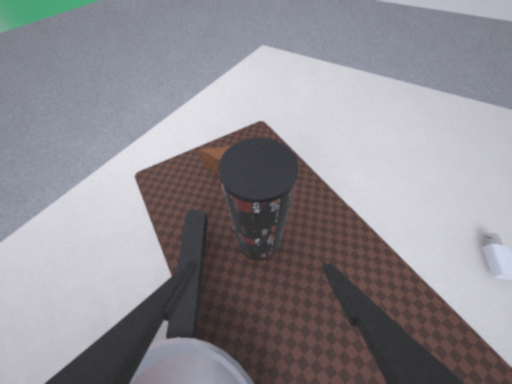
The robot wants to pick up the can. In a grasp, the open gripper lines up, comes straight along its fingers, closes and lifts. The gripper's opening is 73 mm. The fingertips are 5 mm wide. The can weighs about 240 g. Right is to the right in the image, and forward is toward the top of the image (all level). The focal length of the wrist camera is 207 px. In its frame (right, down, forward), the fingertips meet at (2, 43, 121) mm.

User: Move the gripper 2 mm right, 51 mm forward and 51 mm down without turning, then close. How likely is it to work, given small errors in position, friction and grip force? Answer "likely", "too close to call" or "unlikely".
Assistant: likely

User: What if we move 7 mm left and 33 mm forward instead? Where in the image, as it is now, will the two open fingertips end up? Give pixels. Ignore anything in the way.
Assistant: (195, 213) and (303, 215)

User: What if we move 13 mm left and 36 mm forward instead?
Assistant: (187, 210) and (294, 212)
